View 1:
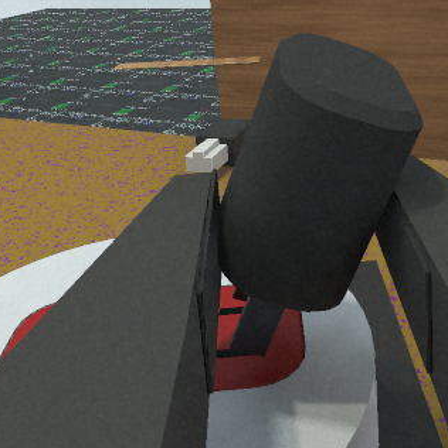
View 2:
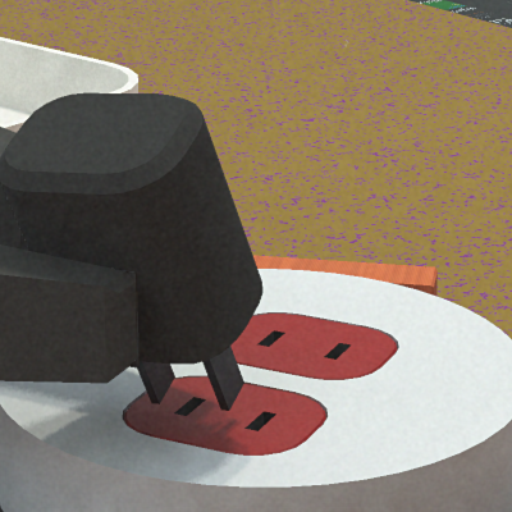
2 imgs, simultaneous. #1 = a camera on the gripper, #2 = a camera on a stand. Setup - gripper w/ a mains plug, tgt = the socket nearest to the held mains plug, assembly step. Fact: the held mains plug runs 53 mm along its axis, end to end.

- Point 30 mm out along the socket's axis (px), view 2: (225, 238)
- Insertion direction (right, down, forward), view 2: [-0.01, 0.96, 0.29]
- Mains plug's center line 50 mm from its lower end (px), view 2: (101, 149)
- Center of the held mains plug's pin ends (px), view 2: (198, 394)
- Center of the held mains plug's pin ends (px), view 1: (247, 324)
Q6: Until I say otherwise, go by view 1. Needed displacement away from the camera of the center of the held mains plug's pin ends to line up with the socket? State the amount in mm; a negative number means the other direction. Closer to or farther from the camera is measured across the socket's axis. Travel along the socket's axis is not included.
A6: 4
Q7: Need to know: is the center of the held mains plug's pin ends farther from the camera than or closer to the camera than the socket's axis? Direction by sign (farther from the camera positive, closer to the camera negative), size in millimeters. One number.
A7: -4
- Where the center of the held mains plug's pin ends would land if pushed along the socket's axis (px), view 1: (248, 341)
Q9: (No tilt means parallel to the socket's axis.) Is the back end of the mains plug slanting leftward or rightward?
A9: It slants rightward.
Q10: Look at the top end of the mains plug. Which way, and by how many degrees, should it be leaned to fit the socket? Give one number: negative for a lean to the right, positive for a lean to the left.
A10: +22°
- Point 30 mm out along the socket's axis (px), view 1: (222, 183)
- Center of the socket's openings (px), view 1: (236, 330)
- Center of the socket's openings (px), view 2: (225, 413)
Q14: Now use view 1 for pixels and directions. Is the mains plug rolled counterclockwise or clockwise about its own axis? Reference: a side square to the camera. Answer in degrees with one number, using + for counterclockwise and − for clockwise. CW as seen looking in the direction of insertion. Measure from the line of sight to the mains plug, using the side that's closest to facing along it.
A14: 15
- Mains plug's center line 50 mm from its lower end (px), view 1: (344, 86)
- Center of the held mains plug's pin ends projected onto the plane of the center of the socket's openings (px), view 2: (198, 414)
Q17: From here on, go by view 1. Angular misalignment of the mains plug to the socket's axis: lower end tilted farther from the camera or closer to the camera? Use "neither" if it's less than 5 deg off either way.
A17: Farther
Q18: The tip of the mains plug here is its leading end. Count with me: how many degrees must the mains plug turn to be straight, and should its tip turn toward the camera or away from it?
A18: 9 degrees, toward the camera.
